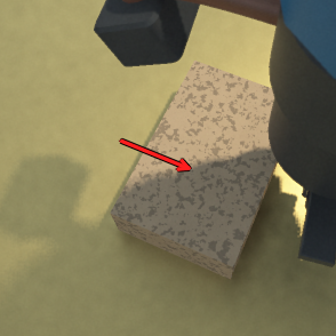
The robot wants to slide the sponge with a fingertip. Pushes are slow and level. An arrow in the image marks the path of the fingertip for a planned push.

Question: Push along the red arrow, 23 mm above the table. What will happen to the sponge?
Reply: It slides, and turns counterclockwise by about 15° (seen from above).
